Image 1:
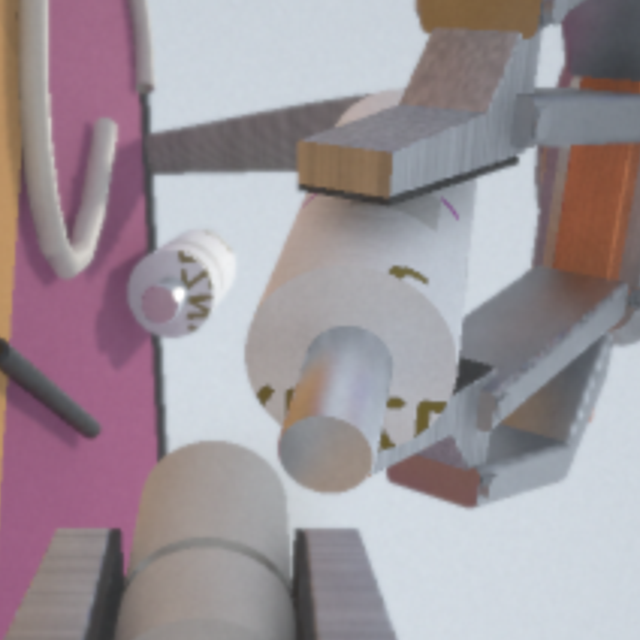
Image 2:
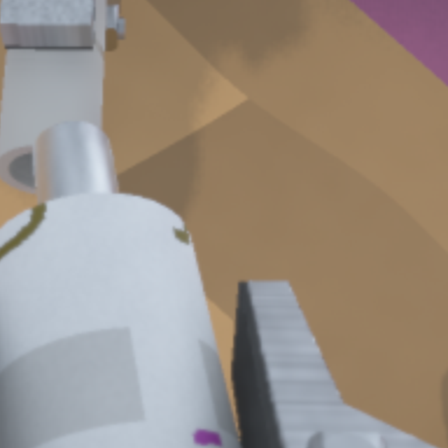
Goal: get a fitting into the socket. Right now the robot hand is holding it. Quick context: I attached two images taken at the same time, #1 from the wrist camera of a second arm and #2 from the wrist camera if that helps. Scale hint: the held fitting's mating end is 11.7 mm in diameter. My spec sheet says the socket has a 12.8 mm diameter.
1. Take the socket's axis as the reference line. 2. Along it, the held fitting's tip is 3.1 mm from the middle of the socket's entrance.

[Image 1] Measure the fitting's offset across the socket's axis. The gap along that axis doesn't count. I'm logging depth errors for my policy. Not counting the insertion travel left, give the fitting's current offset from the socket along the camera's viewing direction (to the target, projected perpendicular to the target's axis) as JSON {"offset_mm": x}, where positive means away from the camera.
{"offset_mm": -4}
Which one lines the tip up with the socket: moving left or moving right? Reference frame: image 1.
Left
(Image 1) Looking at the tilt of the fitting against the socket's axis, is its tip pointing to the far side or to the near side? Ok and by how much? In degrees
Far side, 10 degrees
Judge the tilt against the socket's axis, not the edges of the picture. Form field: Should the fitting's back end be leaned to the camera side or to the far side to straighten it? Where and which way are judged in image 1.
The back end should be leaned 10° to the far side.
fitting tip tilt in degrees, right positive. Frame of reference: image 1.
-12
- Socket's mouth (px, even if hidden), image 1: [213, 507]
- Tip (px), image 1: [325, 455]
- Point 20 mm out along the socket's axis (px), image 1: [218, 435]
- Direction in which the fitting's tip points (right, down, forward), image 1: [-0.21, 0.64, -0.74]
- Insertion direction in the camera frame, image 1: [0.00, 0.50, -0.86]
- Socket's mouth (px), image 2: [47, 172]
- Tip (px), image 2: [71, 148]
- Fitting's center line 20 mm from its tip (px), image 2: [87, 257]
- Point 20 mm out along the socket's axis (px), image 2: [39, 285]
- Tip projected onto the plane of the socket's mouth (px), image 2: [72, 130]
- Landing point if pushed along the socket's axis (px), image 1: [327, 467]
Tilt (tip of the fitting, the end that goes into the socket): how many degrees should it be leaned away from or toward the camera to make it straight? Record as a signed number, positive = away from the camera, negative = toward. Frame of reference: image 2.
-13°
